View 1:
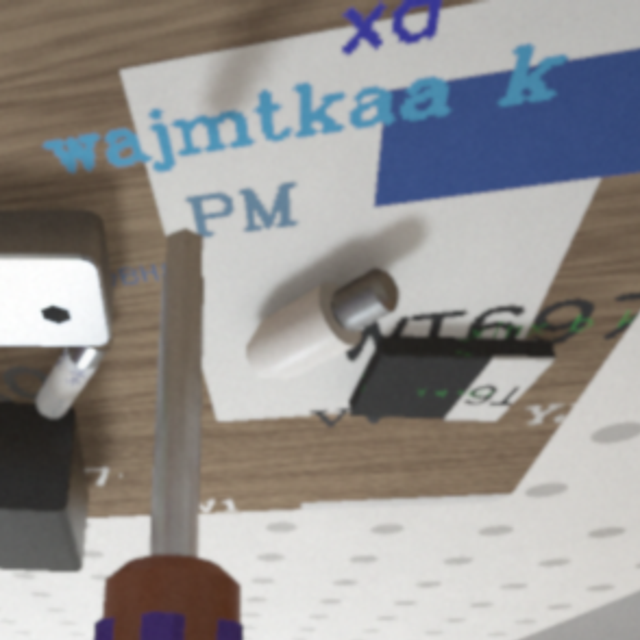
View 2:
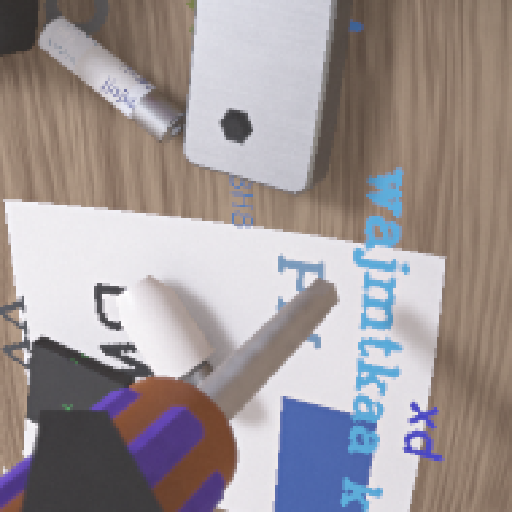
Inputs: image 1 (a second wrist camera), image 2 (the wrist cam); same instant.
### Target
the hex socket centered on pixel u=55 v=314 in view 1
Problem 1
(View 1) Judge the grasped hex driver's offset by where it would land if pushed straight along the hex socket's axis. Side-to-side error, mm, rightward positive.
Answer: 27 mm
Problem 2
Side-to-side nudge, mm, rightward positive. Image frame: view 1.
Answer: -27 mm
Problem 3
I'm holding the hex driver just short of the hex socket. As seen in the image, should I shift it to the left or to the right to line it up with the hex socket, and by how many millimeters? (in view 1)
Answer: To the left, 27 mm
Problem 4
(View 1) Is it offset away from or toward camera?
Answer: Toward
